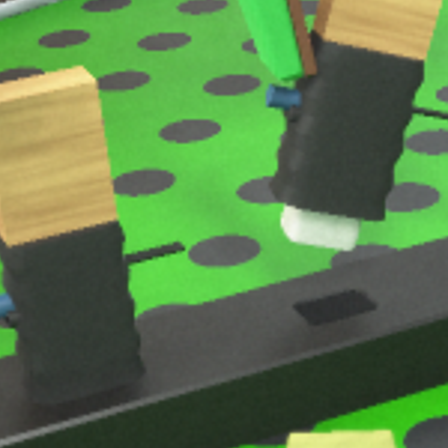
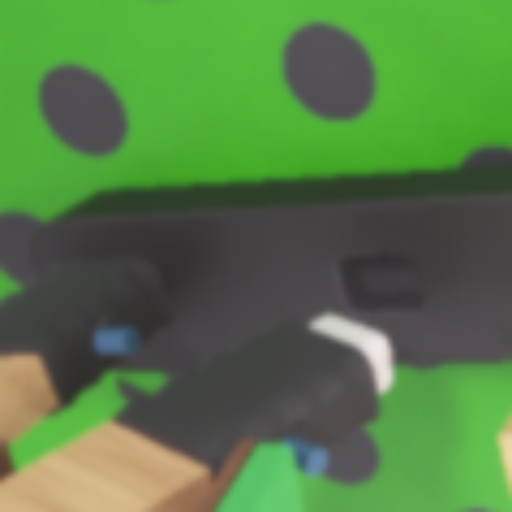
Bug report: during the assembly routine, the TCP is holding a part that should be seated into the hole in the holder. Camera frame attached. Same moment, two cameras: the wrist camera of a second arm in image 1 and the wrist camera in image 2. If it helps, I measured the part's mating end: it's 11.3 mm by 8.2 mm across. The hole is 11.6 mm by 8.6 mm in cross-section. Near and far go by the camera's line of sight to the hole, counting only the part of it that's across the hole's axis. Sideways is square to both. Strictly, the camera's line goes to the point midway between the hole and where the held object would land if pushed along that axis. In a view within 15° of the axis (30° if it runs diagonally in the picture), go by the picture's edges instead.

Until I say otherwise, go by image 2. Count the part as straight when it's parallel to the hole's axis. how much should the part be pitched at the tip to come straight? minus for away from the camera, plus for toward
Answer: -15°
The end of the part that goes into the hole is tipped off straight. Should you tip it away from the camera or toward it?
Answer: away
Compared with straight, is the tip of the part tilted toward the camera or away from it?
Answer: The tip is tilted 15° toward the camera.
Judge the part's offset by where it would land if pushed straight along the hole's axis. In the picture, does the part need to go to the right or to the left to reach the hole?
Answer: It needs to go to the left.
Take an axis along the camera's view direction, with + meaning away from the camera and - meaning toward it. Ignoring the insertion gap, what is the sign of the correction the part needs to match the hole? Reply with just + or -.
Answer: -
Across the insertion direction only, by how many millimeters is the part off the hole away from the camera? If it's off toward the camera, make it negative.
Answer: +2.9 mm
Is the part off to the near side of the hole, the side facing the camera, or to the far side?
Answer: far
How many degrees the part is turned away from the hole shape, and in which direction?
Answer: 11° clockwise
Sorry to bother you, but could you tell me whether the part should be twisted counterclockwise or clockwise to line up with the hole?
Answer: Counterclockwise
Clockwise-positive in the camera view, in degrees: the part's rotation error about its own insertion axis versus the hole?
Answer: 11°
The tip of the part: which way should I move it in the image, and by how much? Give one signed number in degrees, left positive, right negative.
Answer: 13°
